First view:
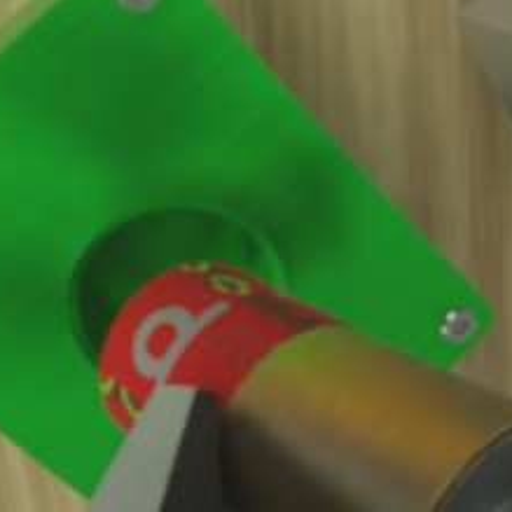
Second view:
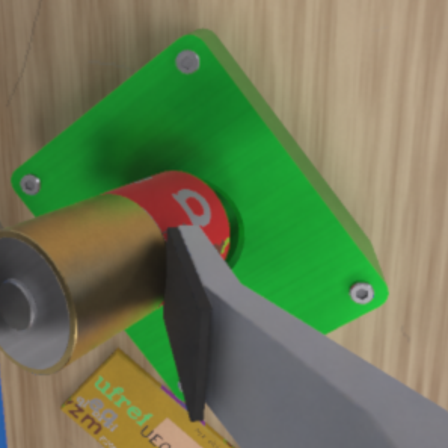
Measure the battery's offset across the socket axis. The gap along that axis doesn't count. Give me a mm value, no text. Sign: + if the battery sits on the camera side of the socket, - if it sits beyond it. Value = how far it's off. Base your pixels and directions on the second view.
4.2

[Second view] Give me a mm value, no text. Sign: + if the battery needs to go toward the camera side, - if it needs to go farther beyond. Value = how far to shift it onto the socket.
-4.2

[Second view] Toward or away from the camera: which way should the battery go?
Away from the camera

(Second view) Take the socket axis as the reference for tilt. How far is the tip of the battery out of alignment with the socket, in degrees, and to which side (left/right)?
23.5 degrees, right

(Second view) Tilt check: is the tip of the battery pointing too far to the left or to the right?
right
